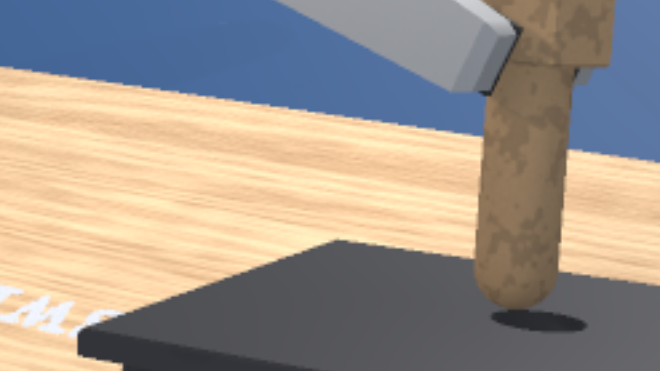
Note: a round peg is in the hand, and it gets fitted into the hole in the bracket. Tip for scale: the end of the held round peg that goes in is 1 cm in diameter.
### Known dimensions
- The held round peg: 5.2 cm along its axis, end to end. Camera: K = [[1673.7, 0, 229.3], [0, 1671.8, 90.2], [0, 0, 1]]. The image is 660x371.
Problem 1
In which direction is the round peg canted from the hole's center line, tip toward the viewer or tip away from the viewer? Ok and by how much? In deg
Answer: 0 degrees

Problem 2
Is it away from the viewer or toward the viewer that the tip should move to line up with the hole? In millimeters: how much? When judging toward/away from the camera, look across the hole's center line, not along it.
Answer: 0.3 mm toward

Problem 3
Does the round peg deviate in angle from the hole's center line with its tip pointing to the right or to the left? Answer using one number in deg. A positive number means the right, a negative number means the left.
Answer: 0
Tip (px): (512, 308)
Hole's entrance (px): (538, 320)
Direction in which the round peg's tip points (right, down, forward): [-0.06, 0.99, 0.09]
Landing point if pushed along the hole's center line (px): (511, 317)
